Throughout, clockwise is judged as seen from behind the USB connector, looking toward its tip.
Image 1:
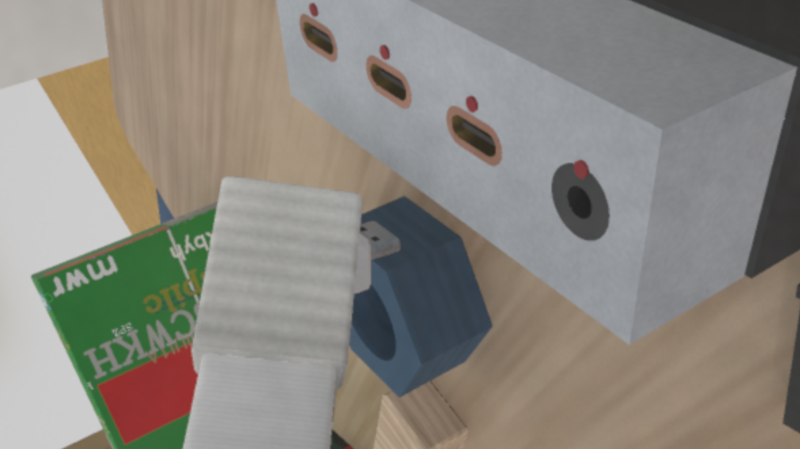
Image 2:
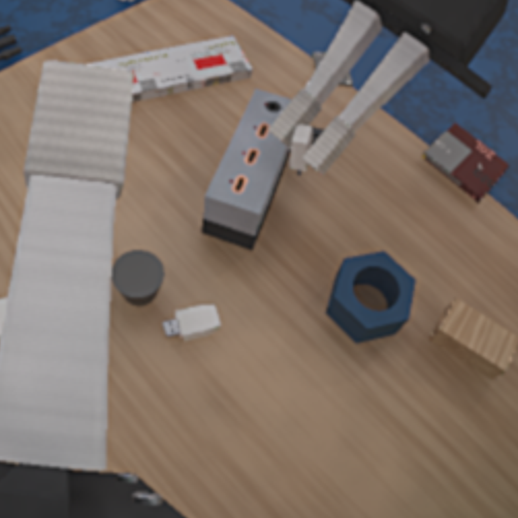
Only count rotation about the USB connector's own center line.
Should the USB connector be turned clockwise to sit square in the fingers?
Yes
